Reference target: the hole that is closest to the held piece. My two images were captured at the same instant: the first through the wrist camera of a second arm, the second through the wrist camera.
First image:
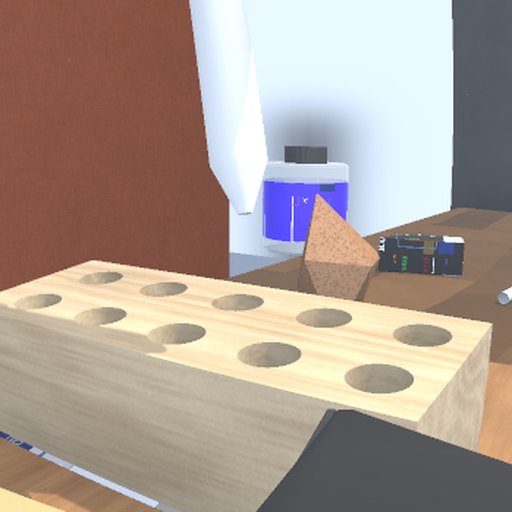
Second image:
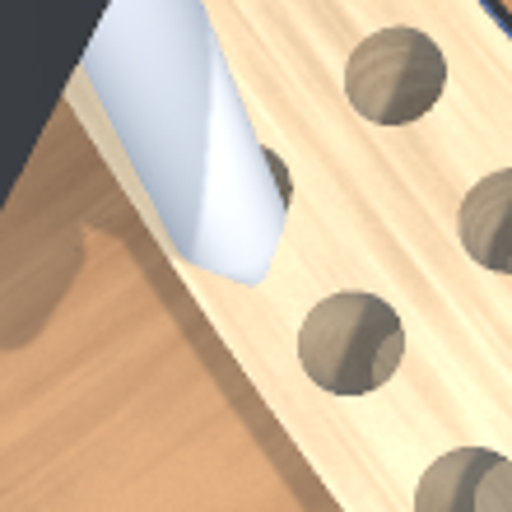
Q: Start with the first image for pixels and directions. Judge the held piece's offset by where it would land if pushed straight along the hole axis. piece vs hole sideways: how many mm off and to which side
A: 4 mm, left
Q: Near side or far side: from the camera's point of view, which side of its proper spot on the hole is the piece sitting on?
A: Far side
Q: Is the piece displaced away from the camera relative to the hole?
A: Yes
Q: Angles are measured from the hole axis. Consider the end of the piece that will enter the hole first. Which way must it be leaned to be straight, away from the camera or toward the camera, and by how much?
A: Away from the camera, 21°
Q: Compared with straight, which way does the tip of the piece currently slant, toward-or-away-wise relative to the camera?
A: Toward the camera
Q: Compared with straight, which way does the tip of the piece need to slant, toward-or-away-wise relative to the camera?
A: Away from the camera
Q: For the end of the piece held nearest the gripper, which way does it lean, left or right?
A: left
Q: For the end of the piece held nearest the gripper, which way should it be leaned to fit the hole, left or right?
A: right
